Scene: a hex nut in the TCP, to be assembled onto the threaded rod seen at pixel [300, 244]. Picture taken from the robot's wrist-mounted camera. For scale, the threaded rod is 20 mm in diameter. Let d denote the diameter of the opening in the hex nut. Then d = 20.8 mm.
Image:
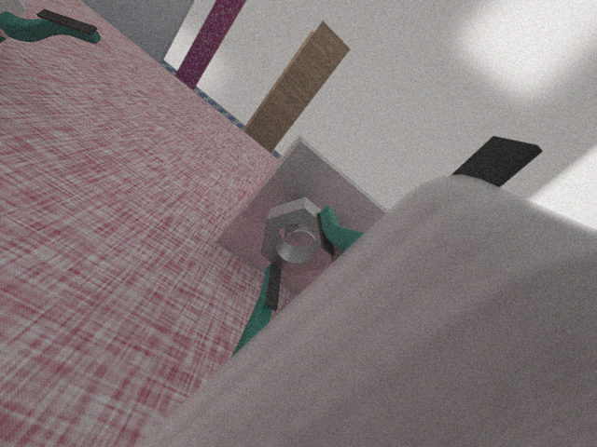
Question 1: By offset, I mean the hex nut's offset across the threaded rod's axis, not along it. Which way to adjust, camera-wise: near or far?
Far.

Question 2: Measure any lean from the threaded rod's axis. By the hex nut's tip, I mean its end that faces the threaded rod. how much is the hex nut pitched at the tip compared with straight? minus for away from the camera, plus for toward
-4°

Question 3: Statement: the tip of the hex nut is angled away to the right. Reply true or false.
true

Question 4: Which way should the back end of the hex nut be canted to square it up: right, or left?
It should be canted right.
